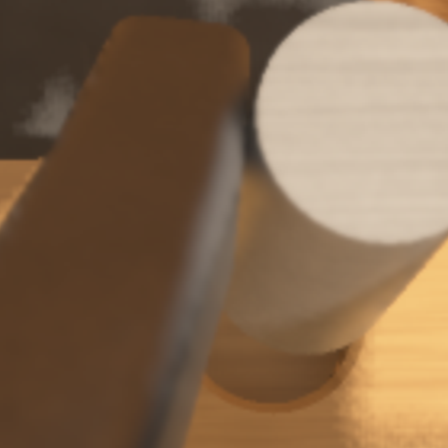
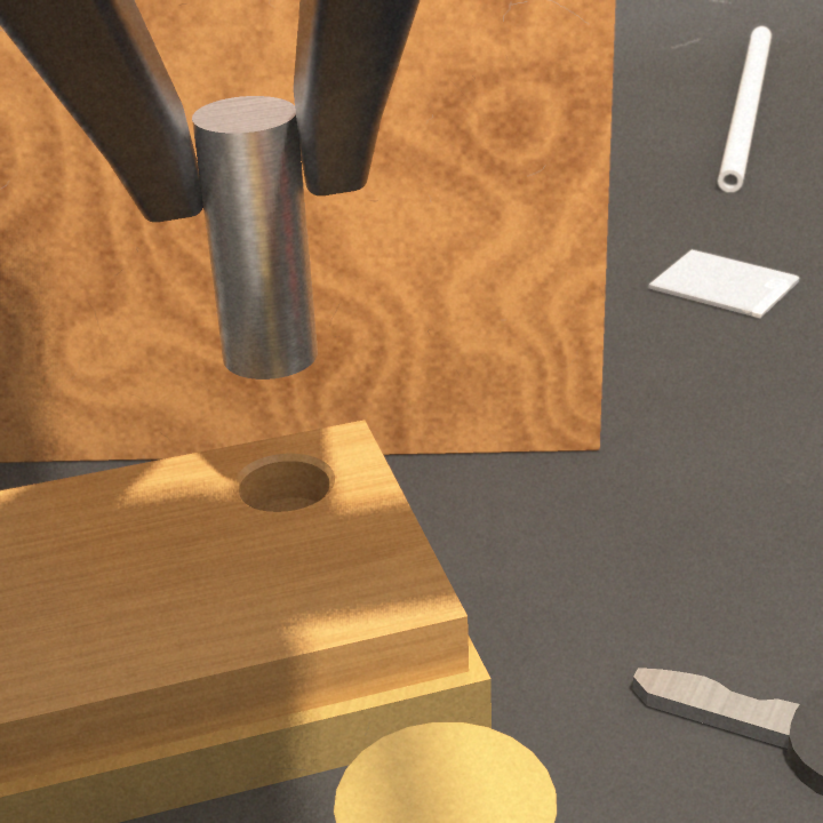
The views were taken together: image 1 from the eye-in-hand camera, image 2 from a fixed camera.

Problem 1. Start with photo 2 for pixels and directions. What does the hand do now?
It's lined up and straight, so guide it straight in.

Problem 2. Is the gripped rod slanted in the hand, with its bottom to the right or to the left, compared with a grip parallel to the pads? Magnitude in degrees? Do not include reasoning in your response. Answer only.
left, 4 deg
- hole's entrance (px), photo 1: (268, 313)
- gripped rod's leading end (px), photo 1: (302, 255)
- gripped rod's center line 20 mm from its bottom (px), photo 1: (338, 192)
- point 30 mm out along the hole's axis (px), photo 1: (313, 235)
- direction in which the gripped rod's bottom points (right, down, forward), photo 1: [-0.01, 0.39, 0.92]
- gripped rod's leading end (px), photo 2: (270, 355)
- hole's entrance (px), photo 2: (283, 481)
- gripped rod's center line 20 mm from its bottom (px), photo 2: (257, 234)
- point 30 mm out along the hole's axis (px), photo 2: (266, 316)
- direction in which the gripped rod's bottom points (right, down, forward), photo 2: [0.04, 0.85, 0.53]
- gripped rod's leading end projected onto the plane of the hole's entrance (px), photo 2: (283, 481)
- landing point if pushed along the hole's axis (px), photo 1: (268, 313)
